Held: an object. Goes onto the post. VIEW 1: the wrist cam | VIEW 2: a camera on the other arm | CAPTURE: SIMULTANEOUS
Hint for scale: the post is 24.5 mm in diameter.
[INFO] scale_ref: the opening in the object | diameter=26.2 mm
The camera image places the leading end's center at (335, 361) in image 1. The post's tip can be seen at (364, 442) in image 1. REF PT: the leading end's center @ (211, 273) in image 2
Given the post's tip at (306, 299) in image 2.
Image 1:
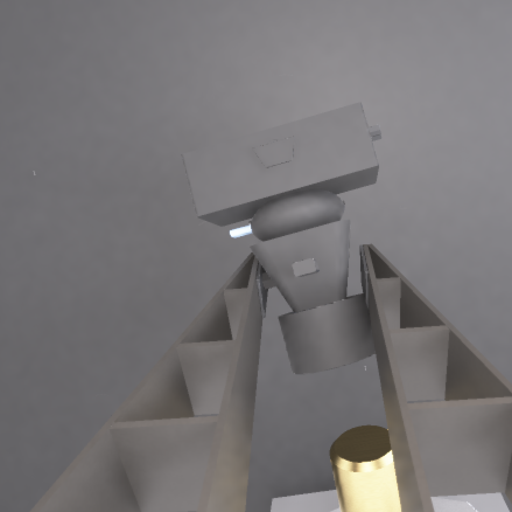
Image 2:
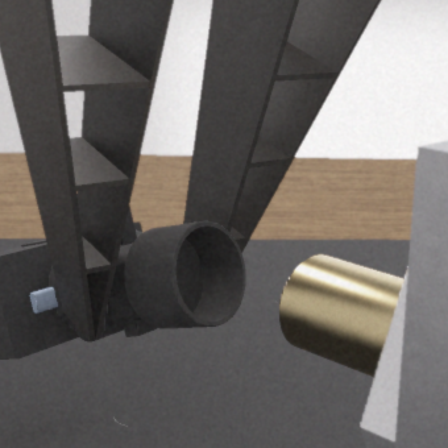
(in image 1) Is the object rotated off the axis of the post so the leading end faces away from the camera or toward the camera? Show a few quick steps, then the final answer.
If it were straight, the object would be seen about 65° from end-on
It's seen about 82° from end-on
Its rear end leans 82 - 65 = 17° away from the camera, so its leading end points toward the camera
Answer: toward
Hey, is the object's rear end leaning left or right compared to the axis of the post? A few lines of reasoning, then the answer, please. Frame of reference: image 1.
Leading end at (335, 361)
50 mm back along its center line: (296, 212)
If it were straight, that would be at (308, 209)
The difference has a component of 13.8 px left
At about 3.16 px/mm, that's 13.8 / 3.16 = 4.4 mm
Its rear end leans asin(4.4 / 50) = 5° that way, so its leading end points right
Answer: left
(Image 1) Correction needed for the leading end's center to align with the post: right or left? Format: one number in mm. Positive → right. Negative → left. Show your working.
Leading end at (335, 361), post at (364, 442)
Gap along the axis ≈ 31.0 mm
Pushed straight on, it lands at (351, 445)
Its miss has a component of 13.4 px left
Scale that way ≈ 2.97 px/mm
Offset = 13.4 / 2.97 = 4.5 mm
Answer: 4.5
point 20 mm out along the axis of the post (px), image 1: (355, 389)
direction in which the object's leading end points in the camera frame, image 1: [0.26, 0.96, -0.08]
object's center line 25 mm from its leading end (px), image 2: (148, 279)
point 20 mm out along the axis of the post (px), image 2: (251, 280)
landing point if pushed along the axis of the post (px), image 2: (294, 303)
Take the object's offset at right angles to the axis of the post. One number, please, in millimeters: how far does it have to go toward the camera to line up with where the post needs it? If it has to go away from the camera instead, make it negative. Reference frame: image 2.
-4.1 mm
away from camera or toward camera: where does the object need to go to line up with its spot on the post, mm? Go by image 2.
away from camera, 4.1 mm
